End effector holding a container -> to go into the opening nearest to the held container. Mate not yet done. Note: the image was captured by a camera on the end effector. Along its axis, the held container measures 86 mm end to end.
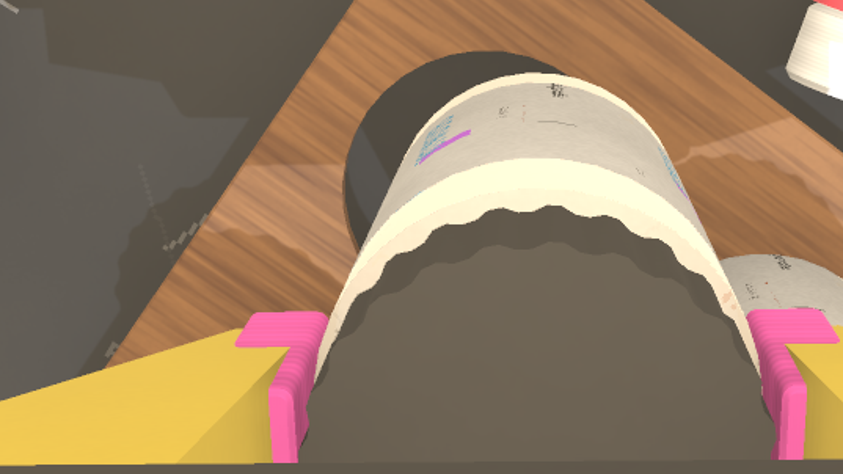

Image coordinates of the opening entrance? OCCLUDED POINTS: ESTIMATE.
(487, 197)
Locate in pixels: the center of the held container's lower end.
(536, 214)
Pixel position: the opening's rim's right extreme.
(633, 197)
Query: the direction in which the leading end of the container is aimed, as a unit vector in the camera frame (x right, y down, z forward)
[-0.01, -0.31, 0.95]
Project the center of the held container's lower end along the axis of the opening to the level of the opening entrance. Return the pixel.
(536, 208)
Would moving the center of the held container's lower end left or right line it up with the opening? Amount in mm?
Left, 6.9 mm
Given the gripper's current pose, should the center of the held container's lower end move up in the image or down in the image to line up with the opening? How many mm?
Up, 1.6 mm
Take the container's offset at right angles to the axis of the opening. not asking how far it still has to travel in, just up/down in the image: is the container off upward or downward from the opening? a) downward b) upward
a
